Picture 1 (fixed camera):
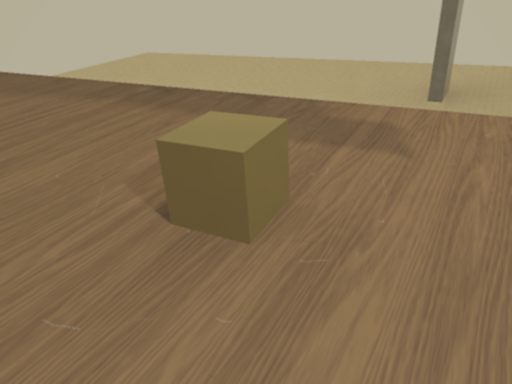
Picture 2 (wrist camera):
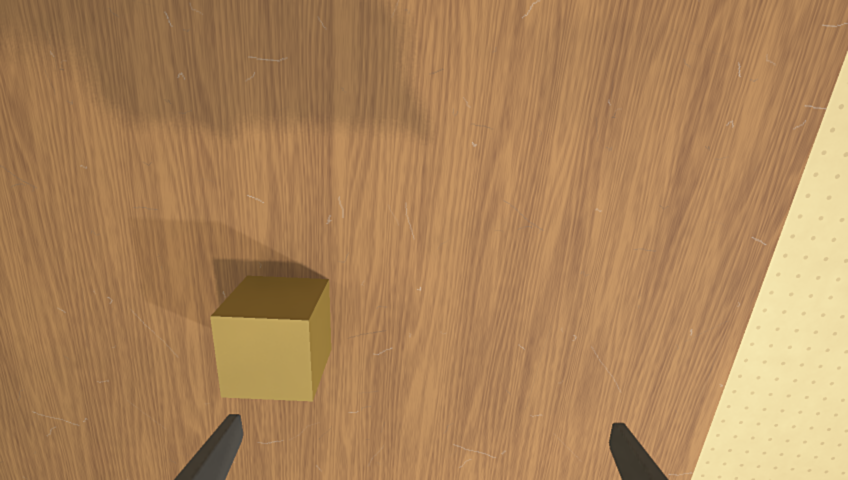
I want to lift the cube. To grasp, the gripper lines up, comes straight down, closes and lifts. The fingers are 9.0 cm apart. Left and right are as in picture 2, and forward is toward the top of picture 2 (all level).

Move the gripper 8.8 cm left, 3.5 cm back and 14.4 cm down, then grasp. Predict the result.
It's held firmly, and lifts cleanly.
